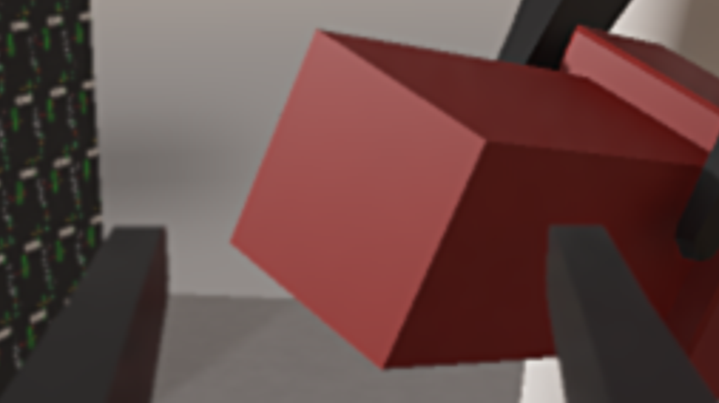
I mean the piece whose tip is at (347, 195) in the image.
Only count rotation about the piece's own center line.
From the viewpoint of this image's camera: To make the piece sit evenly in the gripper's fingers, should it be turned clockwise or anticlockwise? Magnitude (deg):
20° anticlockwise
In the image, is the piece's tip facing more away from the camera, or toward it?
toward
